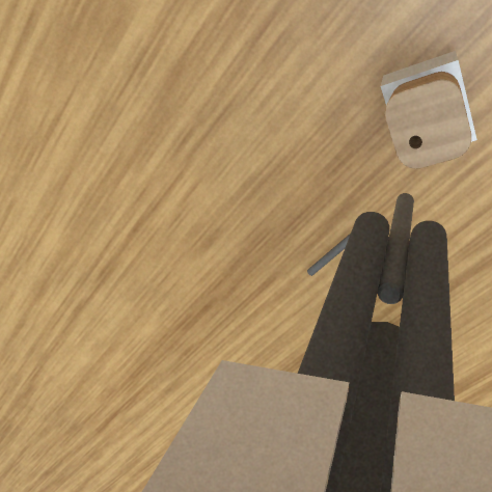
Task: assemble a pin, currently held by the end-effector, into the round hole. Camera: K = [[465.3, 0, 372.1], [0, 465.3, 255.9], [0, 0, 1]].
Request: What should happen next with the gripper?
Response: It's lined up and straight, so push it straight in.

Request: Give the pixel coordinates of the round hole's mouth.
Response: [415, 142]

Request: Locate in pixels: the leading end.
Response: [405, 200]

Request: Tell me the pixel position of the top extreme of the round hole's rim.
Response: [415, 135]

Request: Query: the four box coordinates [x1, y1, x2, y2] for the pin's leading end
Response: [398, 194, 411, 206]

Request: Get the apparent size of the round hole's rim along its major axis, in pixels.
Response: 14 px

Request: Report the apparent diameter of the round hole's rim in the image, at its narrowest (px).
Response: 13 px

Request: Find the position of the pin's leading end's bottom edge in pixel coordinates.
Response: [405, 206]

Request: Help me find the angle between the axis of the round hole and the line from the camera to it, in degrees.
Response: 14°

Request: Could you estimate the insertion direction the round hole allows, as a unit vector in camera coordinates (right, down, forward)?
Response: [0.12, -0.47, 0.88]

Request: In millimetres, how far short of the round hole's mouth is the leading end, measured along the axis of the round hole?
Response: Can't tell exactly from nearly end-on: probably 65 to 91 mm. A look from the side would help.

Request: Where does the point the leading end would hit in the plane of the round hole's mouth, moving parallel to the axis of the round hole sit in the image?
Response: [415, 142]

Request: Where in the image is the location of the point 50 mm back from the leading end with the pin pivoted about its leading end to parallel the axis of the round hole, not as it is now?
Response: [393, 268]
